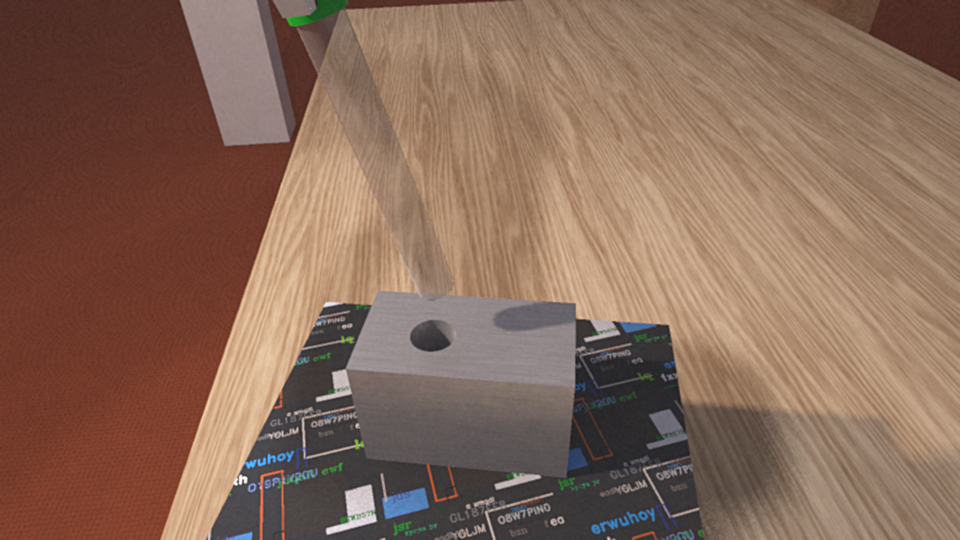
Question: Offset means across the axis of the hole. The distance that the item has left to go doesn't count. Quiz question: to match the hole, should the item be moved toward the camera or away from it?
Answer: Toward it
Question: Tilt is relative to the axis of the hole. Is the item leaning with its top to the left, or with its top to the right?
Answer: Top to the left
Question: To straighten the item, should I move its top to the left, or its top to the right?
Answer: Top to the right
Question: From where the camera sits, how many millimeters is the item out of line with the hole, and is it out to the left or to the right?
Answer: 3 mm, to the right
